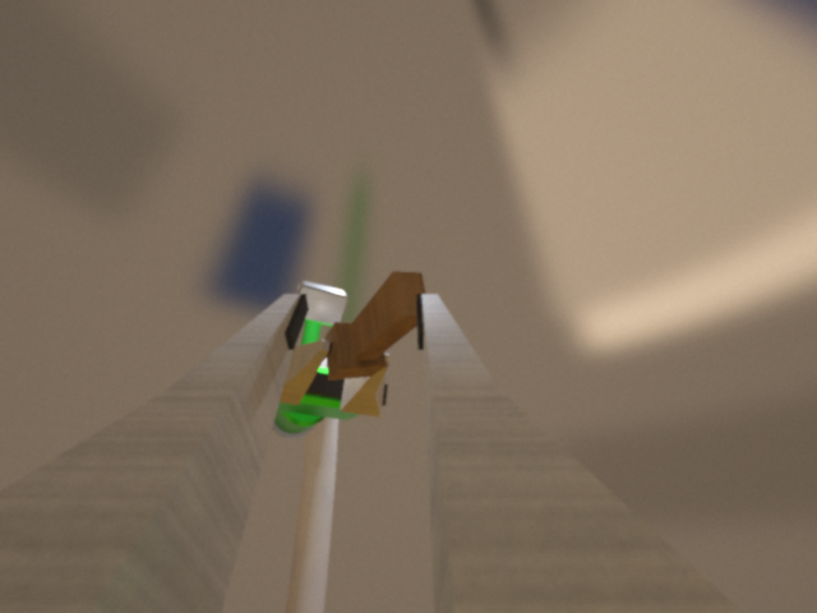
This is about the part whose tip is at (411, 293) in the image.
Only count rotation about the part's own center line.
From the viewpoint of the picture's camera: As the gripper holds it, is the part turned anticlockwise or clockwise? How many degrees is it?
15 degrees anticlockwise

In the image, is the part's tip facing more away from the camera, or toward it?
Toward

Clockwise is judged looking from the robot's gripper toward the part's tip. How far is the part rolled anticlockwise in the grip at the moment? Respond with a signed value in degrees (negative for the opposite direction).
-15

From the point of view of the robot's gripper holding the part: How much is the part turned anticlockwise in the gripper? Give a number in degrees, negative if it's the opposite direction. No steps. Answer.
-15
